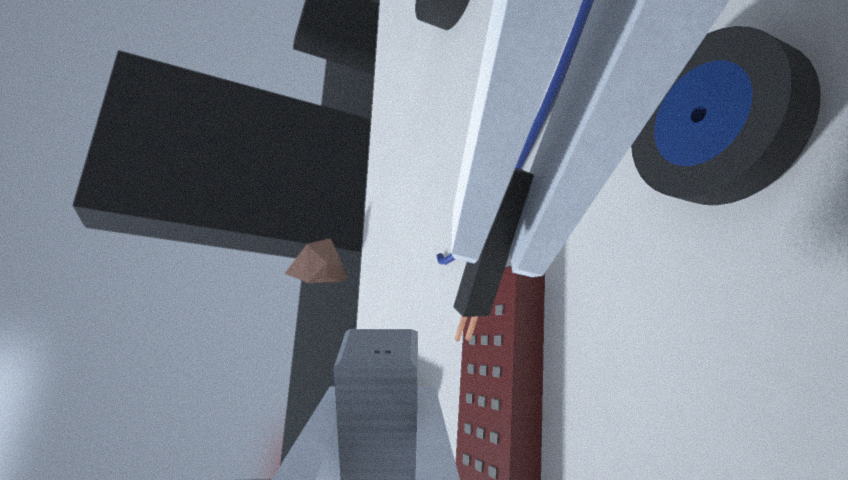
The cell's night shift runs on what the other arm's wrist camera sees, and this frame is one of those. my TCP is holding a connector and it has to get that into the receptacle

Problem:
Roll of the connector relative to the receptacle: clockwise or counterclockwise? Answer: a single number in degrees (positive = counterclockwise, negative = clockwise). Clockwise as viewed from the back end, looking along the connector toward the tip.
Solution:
29

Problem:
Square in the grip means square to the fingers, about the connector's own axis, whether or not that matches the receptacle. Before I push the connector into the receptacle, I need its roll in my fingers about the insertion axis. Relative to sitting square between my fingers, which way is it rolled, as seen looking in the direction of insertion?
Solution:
Counterclockwise

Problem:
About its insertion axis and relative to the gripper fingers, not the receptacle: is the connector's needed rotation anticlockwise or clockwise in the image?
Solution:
clockwise

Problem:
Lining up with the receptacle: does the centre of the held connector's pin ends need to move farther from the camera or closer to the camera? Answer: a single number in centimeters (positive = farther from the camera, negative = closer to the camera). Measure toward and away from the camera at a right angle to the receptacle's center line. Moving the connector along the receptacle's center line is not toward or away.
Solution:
1.2

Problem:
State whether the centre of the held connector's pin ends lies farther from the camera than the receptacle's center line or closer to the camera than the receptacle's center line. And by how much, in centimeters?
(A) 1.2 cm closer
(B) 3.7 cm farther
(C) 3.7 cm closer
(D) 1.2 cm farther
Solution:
A

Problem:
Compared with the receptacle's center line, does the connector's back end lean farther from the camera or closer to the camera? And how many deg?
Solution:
2° closer

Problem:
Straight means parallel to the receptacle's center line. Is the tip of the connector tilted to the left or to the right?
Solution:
The tip is tilted to the left.

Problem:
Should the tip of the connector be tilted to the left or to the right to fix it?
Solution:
The tip should be tilted to the right.

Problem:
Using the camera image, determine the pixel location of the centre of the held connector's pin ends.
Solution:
(462, 339)

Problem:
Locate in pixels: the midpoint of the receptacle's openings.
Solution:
(382, 351)

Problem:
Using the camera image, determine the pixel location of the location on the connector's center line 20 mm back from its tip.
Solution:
(492, 242)

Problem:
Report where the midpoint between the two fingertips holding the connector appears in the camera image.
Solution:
(491, 248)

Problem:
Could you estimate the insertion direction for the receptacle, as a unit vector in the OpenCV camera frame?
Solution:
[0.00, 0.96, 0.29]

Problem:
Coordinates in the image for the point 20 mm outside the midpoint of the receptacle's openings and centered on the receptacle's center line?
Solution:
(380, 265)

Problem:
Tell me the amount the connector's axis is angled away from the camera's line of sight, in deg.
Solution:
62

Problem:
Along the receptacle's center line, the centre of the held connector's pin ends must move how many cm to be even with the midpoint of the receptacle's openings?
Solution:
0.9 cm

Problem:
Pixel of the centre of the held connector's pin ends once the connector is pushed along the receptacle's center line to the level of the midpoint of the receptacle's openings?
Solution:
(461, 383)

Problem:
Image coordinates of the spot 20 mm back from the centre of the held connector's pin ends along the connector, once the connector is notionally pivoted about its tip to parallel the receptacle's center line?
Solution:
(465, 238)
